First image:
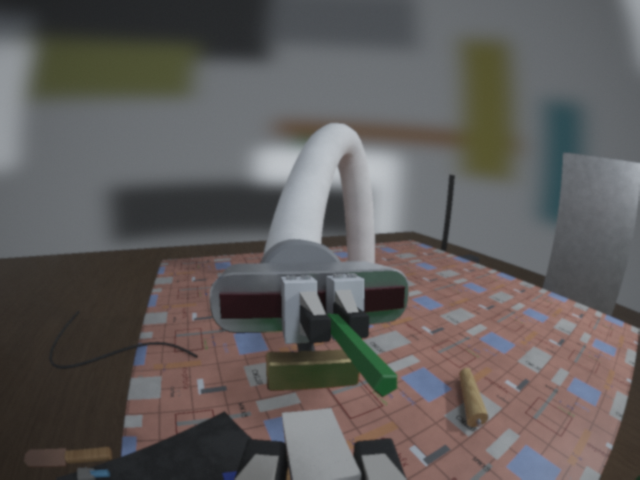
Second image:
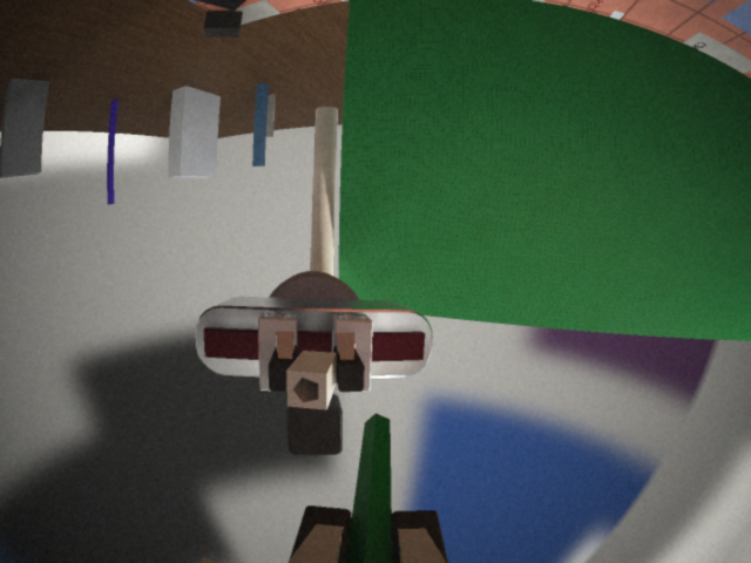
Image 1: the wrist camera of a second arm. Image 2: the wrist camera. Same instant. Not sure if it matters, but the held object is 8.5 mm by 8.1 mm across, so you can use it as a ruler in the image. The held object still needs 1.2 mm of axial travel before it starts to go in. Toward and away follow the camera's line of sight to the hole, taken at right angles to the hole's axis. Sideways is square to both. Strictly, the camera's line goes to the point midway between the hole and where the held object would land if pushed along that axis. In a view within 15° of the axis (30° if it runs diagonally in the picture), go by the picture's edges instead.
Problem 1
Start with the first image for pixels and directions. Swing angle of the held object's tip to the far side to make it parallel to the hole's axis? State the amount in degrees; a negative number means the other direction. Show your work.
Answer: Tip at (387, 386)
50 mm back along its center line: (338, 329)
If it were straight, that would be at (341, 331)
The difference has a component of 3.7 px to the near side
At about 1.98 px/mm, that's 3.7 / 1.98 = 1.9 mm
Its tail end leans asin(1.9 / 50) = 2° that way, so its tip points to the far side
So: -2

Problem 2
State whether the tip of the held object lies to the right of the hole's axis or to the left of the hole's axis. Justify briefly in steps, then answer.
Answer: Tip at (387, 386), hole at (307, 428)
Gap along the axis ≈ 1.2 mm
Pushed straight in, it lands at (389, 388)
Its miss has a component of 91.7 px right
Scale that way ≈ 3.52 px/mm
Offset = 91.7 / 3.52 = 26.1 mm
So: Right

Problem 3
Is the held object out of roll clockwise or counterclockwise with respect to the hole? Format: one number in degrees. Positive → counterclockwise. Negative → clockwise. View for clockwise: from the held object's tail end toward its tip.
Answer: -6

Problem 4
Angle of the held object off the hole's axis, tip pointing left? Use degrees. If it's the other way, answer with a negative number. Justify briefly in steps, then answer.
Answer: Tip at (387, 386)
50 mm back along its center line: (338, 329)
If it were straight, that would be at (341, 331)
The difference has a component of 1.9 px left
At about 2.21 px/mm, that's 1.9 / 2.21 = 0.9 mm
Its tail end leans asin(0.9 / 50) = 1° that way, so its tip points right
So: -1
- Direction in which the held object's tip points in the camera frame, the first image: [0.23, 0.05, -0.97]
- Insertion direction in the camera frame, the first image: [0.20, 0.02, -0.98]
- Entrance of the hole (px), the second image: (306, 390)
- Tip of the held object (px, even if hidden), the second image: (378, 423)
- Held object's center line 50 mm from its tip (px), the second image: (371, 535)
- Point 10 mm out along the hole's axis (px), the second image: (300, 402)
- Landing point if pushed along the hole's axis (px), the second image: (378, 421)

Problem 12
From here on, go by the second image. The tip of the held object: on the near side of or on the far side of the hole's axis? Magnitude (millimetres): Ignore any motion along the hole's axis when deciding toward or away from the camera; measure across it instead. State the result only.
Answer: Far side, 5.4 mm

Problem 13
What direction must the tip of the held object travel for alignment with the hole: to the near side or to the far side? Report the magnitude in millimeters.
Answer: Near side, 5.4 mm
